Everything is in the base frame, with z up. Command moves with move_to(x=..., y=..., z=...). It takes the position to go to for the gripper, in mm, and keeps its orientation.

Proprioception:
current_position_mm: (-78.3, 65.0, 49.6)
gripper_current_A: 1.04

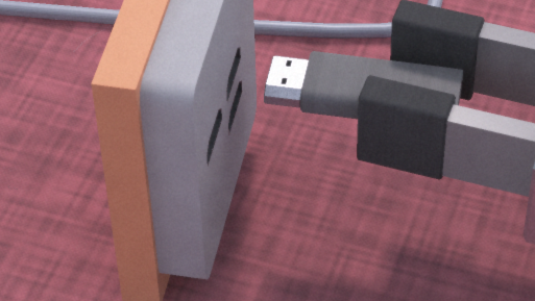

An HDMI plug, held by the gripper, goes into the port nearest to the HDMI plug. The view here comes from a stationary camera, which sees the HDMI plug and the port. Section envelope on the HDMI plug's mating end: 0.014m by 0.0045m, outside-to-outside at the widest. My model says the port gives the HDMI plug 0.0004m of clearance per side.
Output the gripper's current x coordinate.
-78.3 mm
